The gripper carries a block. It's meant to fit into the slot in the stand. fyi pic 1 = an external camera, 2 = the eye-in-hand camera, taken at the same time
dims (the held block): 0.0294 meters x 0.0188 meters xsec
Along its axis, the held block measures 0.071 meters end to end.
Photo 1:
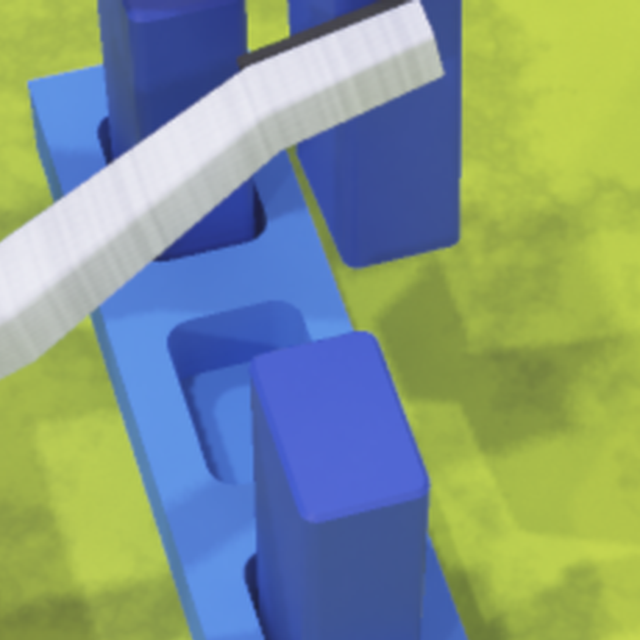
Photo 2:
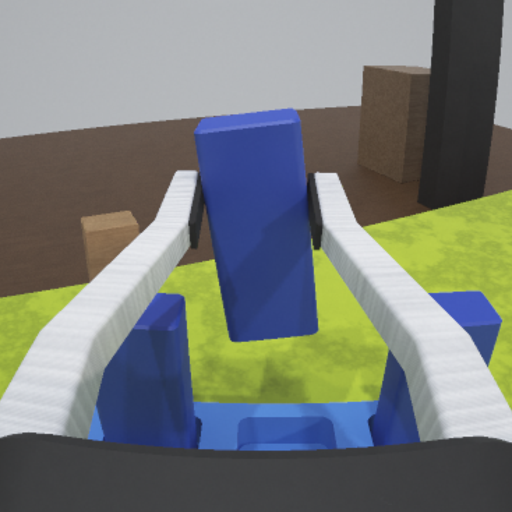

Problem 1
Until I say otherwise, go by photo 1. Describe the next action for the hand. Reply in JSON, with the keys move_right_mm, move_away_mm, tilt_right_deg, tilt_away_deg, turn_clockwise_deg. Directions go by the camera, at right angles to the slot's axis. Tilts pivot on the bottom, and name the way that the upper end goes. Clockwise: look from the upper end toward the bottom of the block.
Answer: {"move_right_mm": -19.5, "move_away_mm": -10.8, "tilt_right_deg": 2, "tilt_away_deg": -7, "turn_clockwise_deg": 0}
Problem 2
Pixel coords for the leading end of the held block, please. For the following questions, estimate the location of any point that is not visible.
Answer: (377, 196)
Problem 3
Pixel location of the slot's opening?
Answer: (255, 390)
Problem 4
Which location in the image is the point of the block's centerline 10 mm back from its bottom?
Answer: (376, 147)
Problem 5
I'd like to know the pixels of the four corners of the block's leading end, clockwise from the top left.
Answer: (298, 150), (403, 126), (458, 244), (350, 270)
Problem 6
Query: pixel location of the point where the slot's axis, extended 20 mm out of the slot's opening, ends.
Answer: (252, 315)
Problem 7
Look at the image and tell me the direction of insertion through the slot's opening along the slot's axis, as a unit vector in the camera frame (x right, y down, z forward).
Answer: [-0.01, 0.46, 0.89]
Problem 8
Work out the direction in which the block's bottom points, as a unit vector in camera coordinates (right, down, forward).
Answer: [0.03, 0.57, 0.82]
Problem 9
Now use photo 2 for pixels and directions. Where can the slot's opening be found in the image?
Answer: (286, 440)
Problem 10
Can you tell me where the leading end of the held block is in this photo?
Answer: (273, 324)
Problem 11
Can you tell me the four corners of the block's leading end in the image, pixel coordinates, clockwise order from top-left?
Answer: (233, 314), (311, 305), (316, 334), (231, 342)
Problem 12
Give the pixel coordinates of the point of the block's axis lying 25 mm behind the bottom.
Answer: (265, 260)
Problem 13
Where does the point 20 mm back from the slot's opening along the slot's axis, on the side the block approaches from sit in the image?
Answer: (289, 400)
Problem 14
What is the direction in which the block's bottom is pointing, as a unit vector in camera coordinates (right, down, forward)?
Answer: [0.11, 0.94, 0.31]
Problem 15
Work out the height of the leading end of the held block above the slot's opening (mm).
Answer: 35 mm
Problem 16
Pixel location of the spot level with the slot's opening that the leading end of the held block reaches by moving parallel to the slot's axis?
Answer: (270, 398)
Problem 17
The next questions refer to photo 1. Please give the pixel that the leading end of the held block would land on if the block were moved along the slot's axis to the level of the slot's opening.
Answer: (373, 336)
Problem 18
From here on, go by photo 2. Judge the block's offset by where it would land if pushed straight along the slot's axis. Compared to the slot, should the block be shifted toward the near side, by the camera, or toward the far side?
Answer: Toward the near side, 21 mm.
